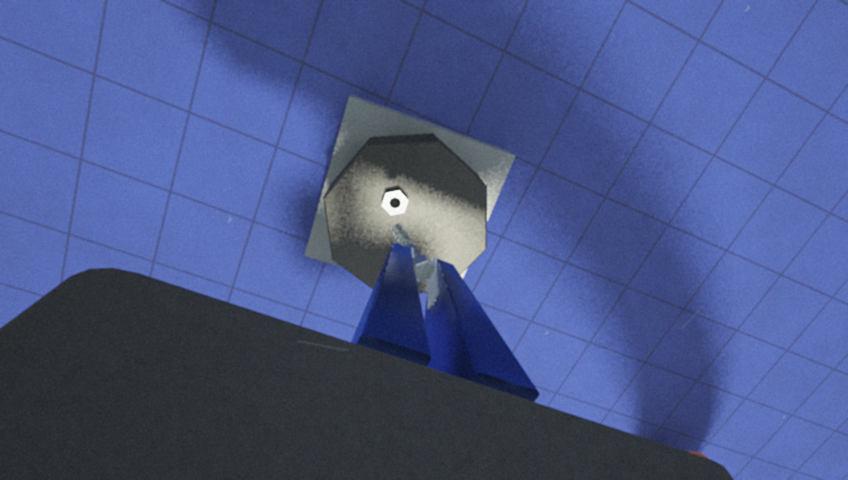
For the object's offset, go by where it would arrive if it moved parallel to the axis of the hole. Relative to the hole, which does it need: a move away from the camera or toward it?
toward
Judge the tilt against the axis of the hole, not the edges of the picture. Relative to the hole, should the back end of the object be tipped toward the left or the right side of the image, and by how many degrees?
Toward the left side, 16 degrees
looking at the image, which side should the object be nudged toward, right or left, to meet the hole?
left
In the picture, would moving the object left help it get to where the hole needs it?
Yes
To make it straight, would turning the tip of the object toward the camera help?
No
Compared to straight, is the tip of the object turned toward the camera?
Yes
